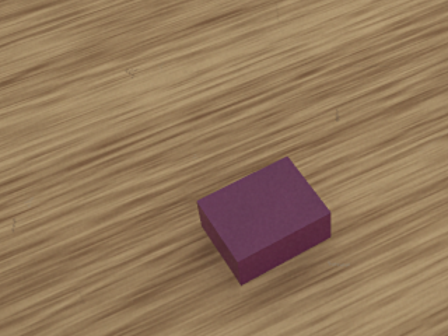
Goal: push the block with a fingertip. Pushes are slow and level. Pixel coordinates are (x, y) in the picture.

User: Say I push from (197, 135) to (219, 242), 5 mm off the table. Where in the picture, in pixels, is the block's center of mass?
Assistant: (264, 219)

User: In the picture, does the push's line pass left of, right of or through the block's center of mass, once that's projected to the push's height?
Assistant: Left of it

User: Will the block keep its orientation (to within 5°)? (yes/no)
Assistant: no
